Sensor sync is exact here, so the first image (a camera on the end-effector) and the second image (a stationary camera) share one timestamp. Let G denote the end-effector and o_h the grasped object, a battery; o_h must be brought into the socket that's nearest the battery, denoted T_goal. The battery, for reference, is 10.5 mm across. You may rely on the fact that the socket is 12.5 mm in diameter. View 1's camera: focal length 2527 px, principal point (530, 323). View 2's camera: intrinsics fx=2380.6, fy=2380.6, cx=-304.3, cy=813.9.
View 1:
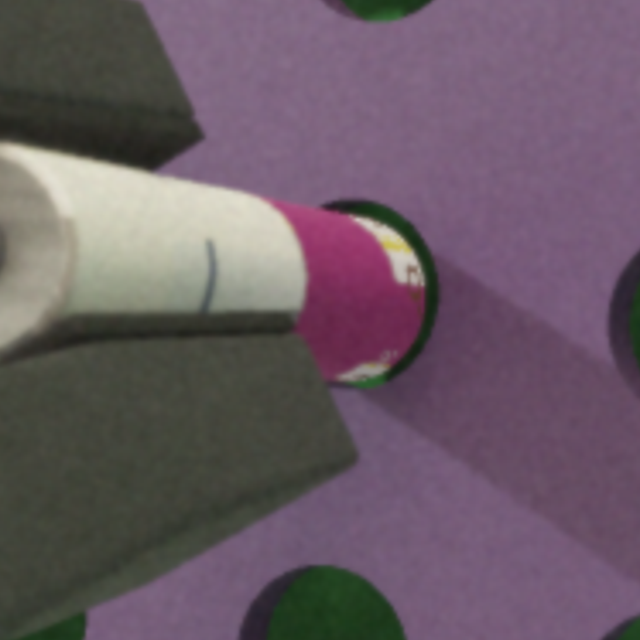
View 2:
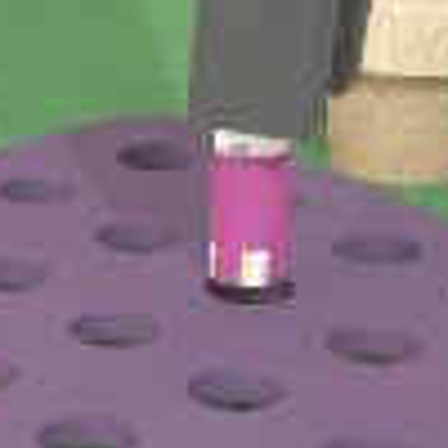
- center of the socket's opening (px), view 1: (351, 294)
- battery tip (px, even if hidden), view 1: (351, 299)
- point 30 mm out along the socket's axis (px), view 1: (109, 280)
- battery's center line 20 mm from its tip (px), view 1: (208, 280)
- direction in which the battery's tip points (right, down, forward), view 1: [0.34, 0.04, 0.94]
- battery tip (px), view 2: (247, 273)
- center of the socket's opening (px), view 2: (249, 287)
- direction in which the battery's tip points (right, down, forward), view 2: [0.08, 0.82, 0.56]
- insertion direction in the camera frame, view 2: [0.04, 0.82, 0.57]
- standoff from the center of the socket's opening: 1.8 mm
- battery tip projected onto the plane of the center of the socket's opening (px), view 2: (246, 285)
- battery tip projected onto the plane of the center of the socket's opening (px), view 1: (363, 300)
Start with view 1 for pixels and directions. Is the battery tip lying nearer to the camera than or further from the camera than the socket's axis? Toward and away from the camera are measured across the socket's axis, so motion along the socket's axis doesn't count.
nearer
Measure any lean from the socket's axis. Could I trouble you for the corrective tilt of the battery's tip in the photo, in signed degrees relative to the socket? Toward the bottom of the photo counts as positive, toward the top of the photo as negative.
-2°
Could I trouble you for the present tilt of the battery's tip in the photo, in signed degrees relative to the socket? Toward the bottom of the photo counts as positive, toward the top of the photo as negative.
+2°
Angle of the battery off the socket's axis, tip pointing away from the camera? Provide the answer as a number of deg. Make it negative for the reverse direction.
2
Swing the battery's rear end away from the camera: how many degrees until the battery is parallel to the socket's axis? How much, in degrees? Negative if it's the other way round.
2
